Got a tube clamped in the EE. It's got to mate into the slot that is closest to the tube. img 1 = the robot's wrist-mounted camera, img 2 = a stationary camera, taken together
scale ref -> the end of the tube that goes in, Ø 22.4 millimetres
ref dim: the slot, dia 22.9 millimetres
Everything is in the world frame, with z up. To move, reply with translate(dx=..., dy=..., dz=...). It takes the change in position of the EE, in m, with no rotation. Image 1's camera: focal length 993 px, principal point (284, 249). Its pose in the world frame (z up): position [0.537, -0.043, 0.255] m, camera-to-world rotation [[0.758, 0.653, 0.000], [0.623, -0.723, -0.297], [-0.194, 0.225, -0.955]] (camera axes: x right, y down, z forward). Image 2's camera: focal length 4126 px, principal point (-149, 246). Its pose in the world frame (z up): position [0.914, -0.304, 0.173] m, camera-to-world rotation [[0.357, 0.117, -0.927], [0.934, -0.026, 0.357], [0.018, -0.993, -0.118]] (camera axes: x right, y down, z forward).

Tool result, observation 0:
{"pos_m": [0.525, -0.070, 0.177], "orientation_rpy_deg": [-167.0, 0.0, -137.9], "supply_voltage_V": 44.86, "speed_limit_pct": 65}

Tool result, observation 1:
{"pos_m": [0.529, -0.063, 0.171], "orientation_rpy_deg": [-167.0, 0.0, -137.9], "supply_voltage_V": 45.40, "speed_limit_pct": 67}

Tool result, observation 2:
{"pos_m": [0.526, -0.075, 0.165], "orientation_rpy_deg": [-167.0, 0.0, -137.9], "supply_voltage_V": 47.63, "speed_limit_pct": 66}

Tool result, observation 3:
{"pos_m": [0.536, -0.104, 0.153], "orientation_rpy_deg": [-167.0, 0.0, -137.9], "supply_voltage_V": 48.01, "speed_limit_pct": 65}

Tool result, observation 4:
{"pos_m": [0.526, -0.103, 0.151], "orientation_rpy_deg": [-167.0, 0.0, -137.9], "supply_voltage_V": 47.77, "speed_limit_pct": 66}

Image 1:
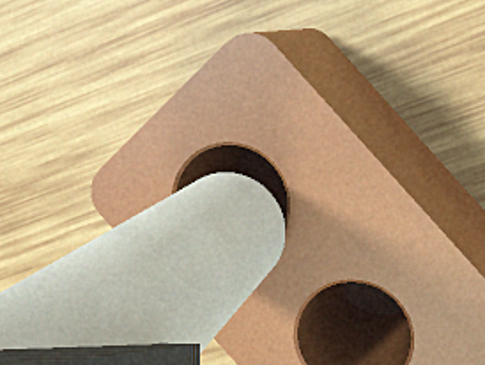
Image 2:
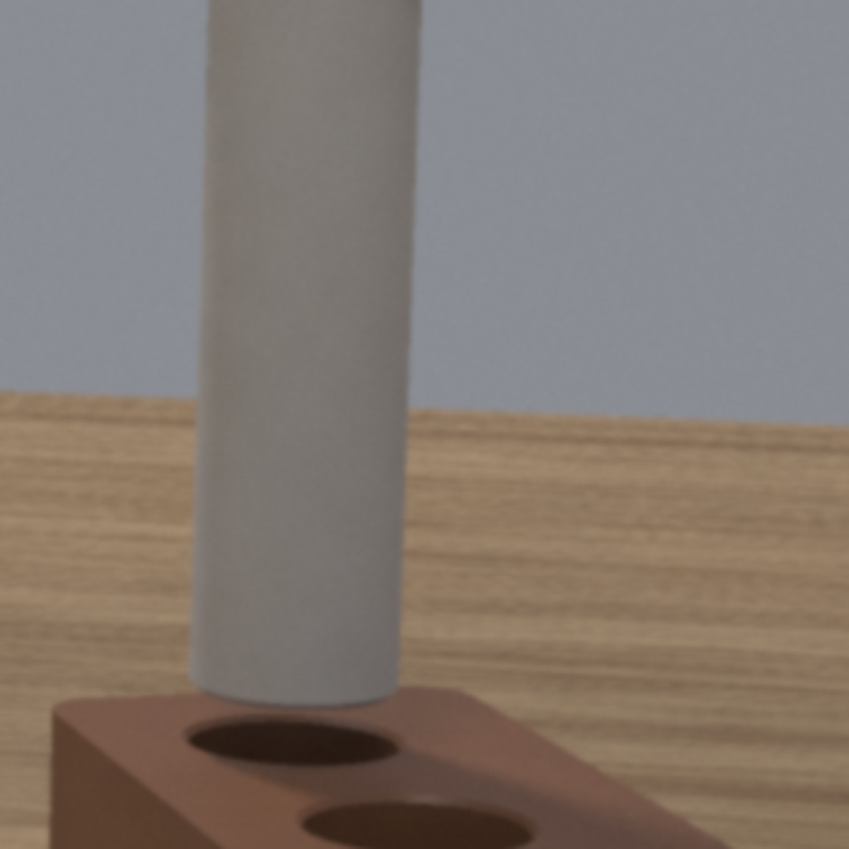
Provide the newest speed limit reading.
66%
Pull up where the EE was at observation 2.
[0.526, -0.075, 0.165]
